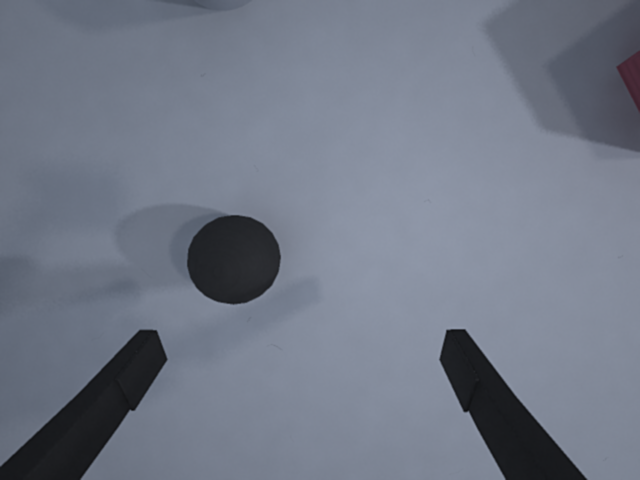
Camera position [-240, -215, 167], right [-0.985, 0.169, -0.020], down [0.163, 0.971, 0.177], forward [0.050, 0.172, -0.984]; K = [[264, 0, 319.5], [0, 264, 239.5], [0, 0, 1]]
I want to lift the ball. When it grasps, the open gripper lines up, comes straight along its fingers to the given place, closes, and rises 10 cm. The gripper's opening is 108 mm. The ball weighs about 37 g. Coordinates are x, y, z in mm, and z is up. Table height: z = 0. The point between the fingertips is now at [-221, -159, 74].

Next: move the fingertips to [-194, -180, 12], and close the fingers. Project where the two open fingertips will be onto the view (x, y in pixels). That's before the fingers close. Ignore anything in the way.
[172, 263] and [349, 262]

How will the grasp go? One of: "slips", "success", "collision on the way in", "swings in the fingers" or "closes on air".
success
